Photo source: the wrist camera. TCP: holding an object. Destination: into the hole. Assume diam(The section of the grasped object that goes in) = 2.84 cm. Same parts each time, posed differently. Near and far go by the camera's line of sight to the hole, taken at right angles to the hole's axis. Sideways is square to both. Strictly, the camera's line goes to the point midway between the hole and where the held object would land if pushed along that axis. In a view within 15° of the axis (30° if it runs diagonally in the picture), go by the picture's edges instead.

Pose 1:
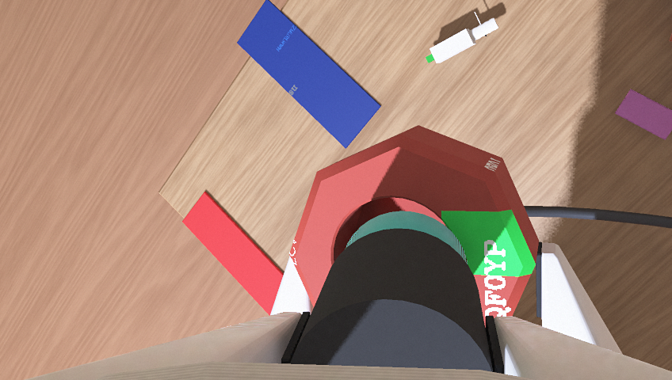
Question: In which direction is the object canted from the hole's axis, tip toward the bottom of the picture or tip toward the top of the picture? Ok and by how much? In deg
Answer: Up, 2°

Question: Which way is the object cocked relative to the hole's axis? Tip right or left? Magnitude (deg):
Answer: Left, 10°

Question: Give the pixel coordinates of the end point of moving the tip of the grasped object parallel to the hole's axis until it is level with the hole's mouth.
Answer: [408, 263]

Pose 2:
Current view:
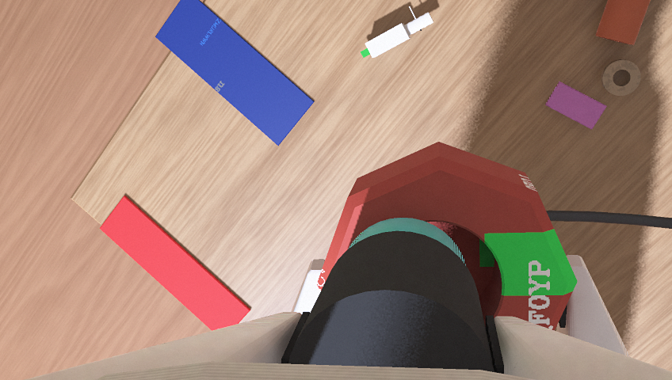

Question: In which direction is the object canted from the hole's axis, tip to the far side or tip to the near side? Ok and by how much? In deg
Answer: Far side, 3°

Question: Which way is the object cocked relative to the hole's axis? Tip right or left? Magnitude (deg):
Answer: 0°

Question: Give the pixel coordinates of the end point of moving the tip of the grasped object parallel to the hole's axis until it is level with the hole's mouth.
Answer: [404, 276]

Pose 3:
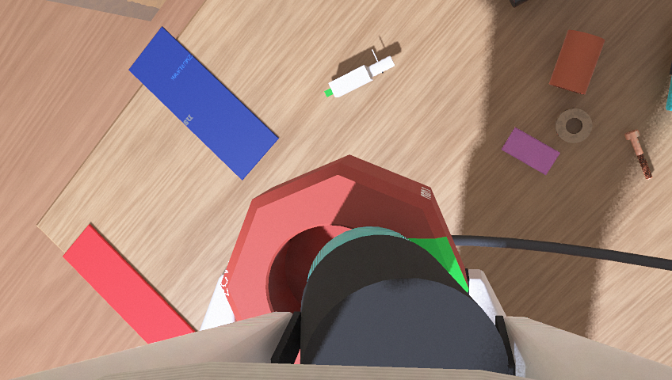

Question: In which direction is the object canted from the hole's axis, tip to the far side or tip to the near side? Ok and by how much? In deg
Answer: Far side, 6°

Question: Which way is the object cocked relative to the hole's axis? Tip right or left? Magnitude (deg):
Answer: Left, 9°

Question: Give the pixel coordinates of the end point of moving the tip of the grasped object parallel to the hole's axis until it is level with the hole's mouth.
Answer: [370, 283]

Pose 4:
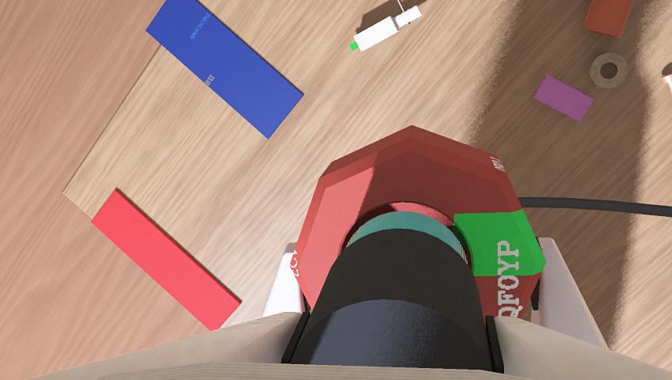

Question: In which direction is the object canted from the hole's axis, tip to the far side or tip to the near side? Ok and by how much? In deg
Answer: 0°

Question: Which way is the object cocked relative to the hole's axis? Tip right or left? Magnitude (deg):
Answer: 0°

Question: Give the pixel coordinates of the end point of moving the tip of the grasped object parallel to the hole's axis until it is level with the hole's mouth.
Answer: [404, 267]

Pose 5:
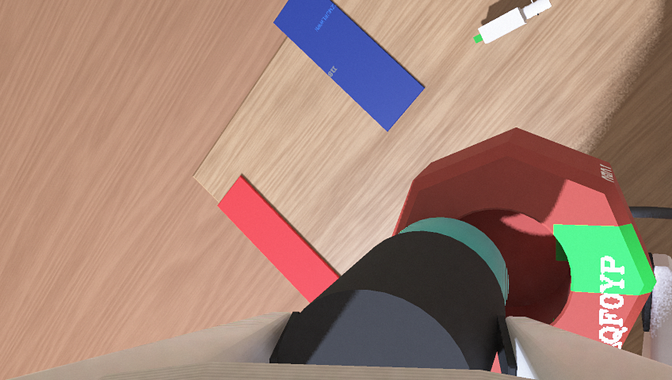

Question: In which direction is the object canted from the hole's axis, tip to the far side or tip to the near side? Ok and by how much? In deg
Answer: Far side, 2°

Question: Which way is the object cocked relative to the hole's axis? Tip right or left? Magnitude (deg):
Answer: Right, 2°

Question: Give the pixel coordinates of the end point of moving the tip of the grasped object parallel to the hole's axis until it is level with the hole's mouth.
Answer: [445, 276]

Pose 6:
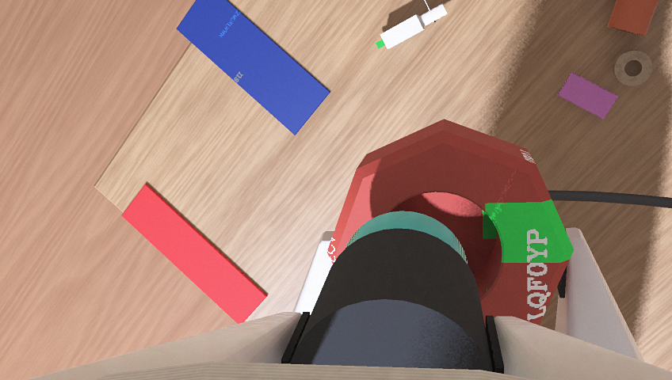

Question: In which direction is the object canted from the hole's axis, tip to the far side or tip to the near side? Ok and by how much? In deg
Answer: 0°

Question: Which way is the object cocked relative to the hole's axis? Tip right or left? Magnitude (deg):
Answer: Left, 2°

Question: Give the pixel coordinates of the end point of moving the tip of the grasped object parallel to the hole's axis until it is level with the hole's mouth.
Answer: [407, 254]

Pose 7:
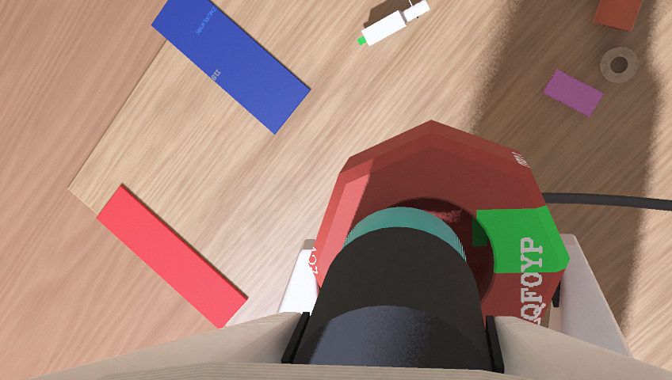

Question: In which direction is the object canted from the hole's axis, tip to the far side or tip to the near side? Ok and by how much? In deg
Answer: Near side, 1°

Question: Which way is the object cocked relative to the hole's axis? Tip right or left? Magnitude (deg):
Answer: Left, 1°

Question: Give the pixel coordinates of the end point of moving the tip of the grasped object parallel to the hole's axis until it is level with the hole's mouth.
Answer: [402, 264]

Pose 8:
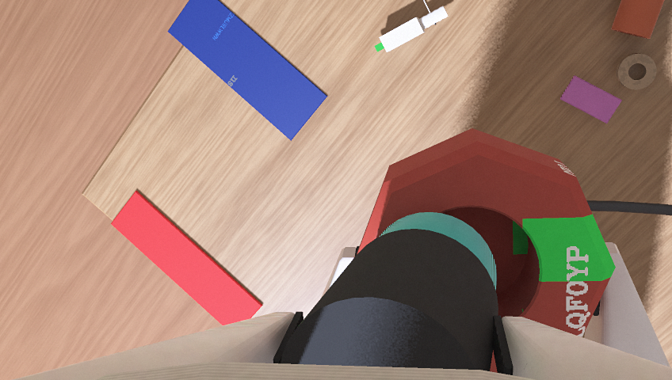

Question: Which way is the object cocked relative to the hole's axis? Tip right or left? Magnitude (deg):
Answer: Right, 8°

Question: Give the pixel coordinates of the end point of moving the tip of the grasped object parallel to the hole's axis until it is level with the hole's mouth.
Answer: [432, 268]
